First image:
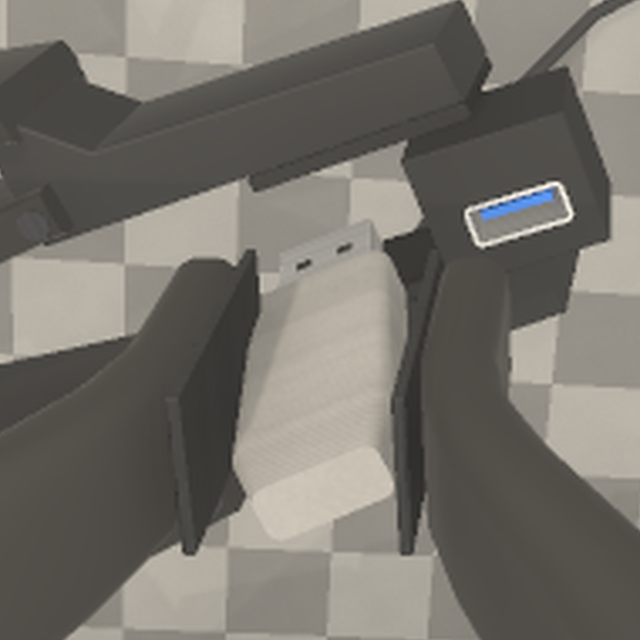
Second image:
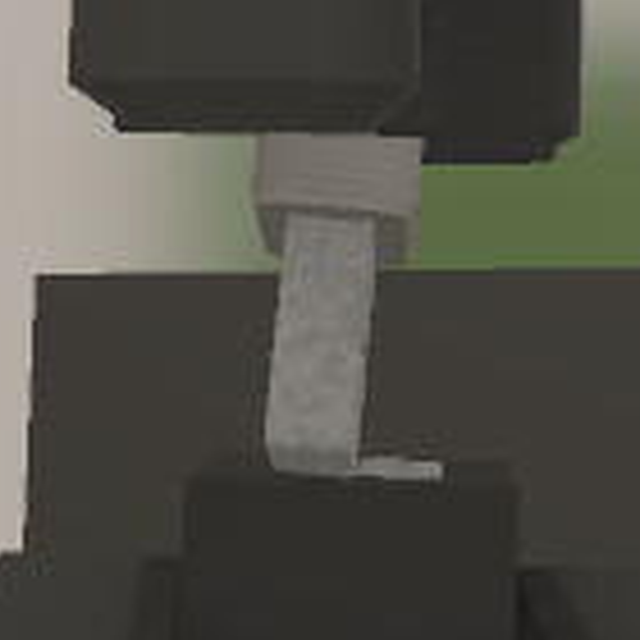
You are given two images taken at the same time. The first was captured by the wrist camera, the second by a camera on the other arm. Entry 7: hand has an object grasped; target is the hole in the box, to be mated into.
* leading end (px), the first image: (332, 248)
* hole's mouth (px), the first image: (518, 214)
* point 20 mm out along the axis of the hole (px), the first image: (506, 299)
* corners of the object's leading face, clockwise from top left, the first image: (281, 252), (370, 216), (383, 245), (295, 280)
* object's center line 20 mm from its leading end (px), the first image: (329, 336)
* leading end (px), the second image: (311, 462)
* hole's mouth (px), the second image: (392, 468)
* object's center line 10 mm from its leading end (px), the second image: (330, 273)
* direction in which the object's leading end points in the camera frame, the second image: [-0.10, 0.96, -0.27]
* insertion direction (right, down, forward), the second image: [-0.04, 0.99, -0.10]
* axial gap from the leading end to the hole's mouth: 2 mm
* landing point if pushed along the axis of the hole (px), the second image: (309, 499)
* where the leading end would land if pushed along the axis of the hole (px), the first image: (335, 241)

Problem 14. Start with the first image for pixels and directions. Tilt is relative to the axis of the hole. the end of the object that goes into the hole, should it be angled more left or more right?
right

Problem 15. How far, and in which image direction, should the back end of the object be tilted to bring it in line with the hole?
10.2° to the left

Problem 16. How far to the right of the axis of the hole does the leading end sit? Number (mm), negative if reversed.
-22

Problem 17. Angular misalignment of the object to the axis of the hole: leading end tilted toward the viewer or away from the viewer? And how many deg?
3.0° away

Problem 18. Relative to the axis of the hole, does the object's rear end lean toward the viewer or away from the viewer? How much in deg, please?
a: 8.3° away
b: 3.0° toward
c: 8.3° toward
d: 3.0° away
b

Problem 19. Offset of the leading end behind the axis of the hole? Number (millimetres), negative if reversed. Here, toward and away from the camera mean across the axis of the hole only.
+10

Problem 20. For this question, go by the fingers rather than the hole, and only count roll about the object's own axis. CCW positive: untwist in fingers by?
-19.1°

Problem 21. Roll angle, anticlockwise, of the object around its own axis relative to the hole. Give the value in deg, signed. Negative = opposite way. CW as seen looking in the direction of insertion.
+0.6

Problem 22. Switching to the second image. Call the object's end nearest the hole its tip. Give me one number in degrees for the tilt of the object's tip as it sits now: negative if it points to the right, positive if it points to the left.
+3.6°
